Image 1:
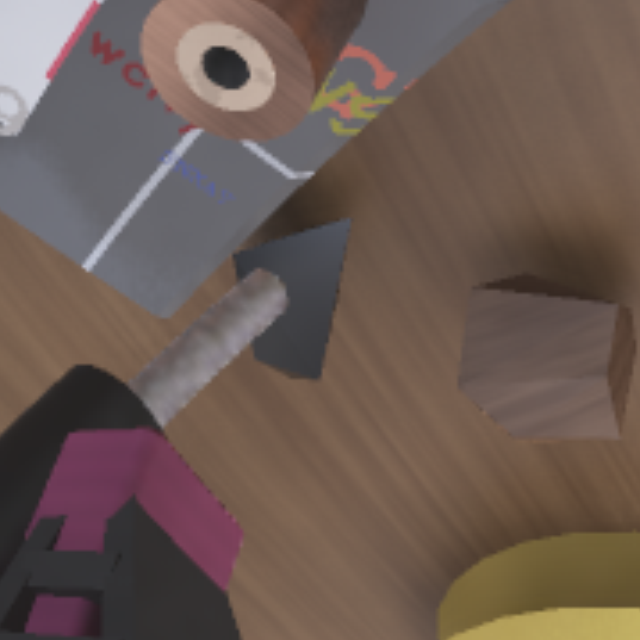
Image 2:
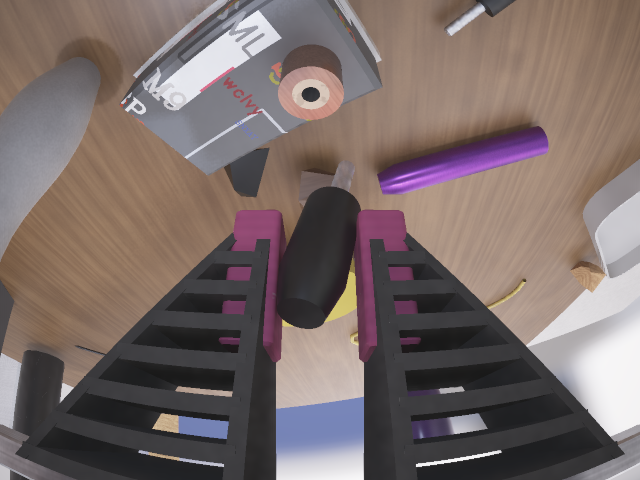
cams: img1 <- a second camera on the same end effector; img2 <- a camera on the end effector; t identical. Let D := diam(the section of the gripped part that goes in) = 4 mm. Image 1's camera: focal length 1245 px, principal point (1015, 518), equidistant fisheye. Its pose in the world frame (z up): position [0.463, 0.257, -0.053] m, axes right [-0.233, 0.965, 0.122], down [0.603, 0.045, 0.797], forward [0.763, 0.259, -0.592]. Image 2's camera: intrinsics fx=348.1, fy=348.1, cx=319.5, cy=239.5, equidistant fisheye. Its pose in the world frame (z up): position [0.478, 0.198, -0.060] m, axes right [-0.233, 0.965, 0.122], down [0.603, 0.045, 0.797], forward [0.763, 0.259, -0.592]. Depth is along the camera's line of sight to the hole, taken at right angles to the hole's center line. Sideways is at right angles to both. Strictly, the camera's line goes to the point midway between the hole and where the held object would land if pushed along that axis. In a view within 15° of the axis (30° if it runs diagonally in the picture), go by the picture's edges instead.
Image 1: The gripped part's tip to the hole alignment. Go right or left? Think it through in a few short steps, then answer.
Tip at (272, 287), hole at (225, 67)
Gap along the axis ≈ 17.4 mm
Pushed straight in, it lands at (346, 134)
Its miss has a component of 138.5 px right
Scale that way ≈ 11.26 px/mm
Offset = 138.5 / 11.26 = 12.3 mm
Answer: Left
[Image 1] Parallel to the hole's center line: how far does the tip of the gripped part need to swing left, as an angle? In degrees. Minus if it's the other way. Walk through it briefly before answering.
Tip at (272, 287)
20 mm back along its center line: (99, 450)
If it were straight, that would be at (180, 512)
The difference has a component of 98.2 px left
At about 14.1 px/mm, that's 98.2 / 14.1 = 7.0 mm
Its rear end leans asin(7.0 / 20) = 20° that way, so its tip points right
Answer: 20
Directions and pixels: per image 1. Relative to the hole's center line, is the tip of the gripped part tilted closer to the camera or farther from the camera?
Farther
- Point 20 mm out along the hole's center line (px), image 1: (121, 243)
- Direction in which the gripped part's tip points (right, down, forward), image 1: [0.21, -0.64, 0.74]
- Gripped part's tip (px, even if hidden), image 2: (346, 166)
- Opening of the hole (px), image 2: (310, 94)
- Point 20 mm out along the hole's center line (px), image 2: (309, 146)
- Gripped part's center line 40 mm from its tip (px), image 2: (306, 296)
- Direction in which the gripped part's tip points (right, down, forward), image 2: [0.21, -0.64, 0.74]
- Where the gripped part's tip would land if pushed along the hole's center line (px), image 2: (343, 121)
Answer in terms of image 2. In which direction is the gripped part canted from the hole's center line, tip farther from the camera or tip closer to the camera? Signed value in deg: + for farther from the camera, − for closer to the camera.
17
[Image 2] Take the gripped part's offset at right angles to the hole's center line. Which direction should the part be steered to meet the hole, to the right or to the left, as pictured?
It should be steered to the left.
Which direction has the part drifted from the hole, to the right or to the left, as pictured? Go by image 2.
It has drifted to the right.
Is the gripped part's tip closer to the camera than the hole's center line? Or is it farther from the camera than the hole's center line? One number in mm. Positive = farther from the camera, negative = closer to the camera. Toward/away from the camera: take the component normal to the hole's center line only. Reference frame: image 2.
9.1
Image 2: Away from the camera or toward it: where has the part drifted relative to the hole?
Away from it
